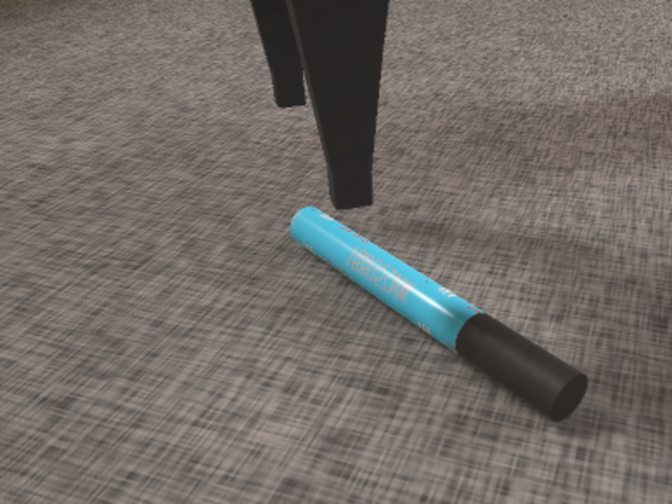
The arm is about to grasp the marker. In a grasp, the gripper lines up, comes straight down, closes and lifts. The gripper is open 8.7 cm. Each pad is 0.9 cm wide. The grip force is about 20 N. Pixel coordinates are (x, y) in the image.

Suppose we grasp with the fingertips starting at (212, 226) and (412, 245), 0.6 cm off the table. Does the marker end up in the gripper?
No
